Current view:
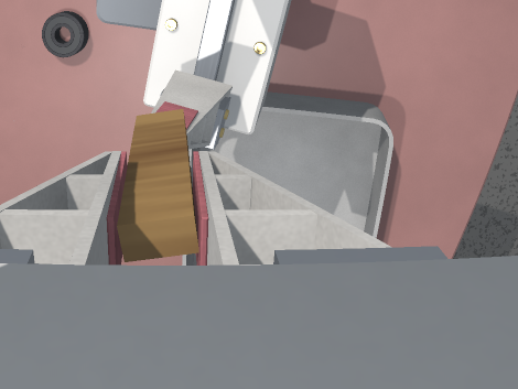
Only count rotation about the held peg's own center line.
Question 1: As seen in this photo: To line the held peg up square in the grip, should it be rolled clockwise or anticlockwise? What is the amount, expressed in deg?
8° clockwise
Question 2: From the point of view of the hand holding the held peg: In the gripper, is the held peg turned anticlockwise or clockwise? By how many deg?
8° anticlockwise
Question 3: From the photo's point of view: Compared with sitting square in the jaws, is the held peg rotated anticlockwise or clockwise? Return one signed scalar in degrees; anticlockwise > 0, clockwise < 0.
8
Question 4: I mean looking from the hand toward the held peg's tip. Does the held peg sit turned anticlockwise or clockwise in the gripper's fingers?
Anticlockwise
